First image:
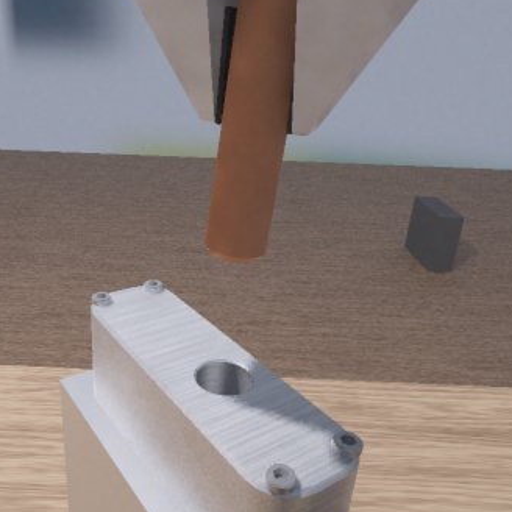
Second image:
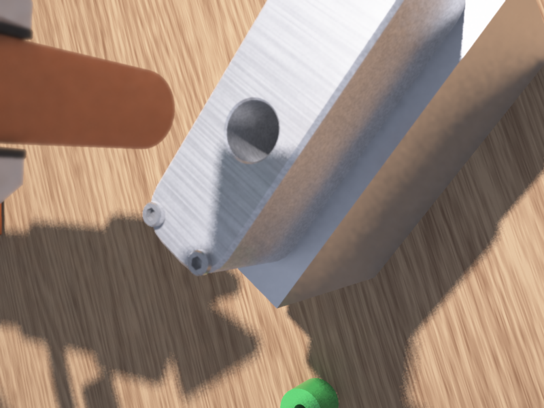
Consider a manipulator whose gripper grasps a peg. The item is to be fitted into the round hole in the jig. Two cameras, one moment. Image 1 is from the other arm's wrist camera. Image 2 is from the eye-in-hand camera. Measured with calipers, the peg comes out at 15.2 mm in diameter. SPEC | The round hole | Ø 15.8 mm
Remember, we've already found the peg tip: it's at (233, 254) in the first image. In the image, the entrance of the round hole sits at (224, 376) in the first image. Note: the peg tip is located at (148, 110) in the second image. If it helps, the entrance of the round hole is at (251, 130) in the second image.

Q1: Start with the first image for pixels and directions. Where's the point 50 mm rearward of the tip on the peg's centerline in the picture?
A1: (268, 40)
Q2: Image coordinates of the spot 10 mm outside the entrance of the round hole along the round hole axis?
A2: (226, 345)
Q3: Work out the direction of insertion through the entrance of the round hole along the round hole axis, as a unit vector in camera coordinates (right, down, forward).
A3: [-0.03, 0.92, 0.40]
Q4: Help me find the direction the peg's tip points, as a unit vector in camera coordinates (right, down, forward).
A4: [-0.12, 0.93, 0.35]
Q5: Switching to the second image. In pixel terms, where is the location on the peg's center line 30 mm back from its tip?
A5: (21, 92)
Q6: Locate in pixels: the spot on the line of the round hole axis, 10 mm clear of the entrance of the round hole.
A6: (228, 125)
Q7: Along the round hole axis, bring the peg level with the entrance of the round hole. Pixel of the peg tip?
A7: (250, 131)
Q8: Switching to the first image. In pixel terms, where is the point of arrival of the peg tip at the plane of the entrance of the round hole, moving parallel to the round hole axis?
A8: (224, 377)
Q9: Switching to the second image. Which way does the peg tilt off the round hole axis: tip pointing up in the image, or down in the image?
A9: Up
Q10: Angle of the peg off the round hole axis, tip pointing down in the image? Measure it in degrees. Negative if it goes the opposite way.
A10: -2.5
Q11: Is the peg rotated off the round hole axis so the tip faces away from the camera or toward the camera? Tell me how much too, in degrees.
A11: Away, 5.1°
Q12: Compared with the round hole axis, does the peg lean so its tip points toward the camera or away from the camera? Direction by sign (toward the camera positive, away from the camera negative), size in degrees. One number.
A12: -5.1
